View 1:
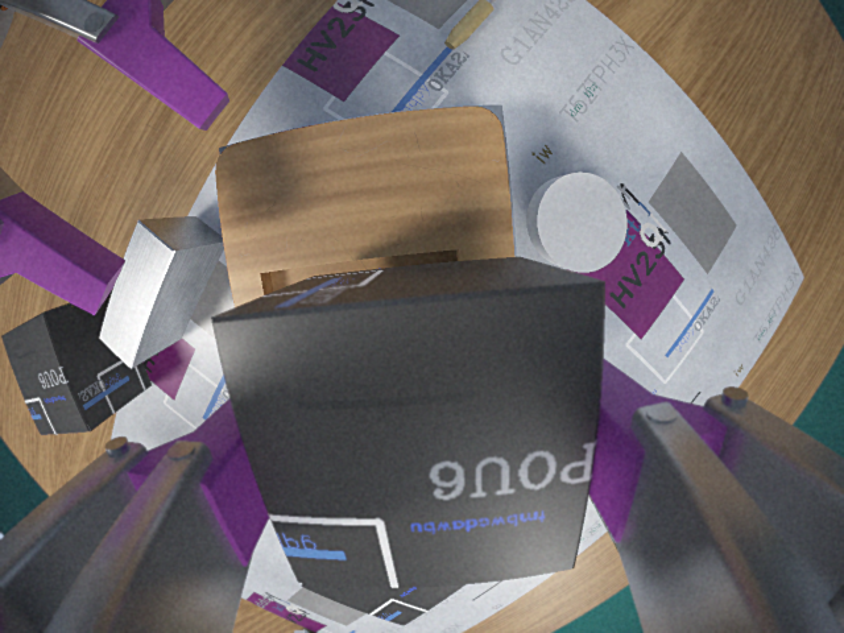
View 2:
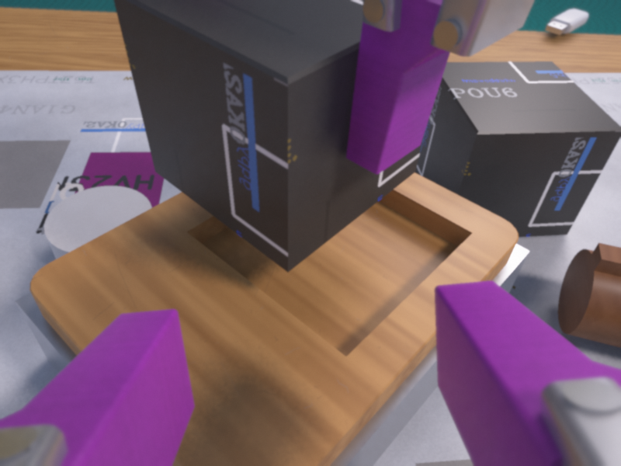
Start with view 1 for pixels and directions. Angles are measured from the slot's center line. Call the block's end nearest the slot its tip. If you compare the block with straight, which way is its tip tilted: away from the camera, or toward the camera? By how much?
Away from the camera, 2 degrees

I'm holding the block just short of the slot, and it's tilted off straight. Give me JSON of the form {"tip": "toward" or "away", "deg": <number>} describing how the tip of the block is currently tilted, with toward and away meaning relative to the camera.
{"tip": "away", "deg": 2}

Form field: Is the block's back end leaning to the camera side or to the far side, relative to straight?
The back end leans 2° to the camera side.

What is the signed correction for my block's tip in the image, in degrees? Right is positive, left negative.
-2°

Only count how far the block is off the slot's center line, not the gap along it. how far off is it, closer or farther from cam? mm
closer, 6.9 mm

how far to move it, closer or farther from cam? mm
farther, 6.9 mm

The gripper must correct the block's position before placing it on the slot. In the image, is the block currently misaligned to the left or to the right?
To the right

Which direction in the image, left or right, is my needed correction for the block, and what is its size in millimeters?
Left, 17.3 mm

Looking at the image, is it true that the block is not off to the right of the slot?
No
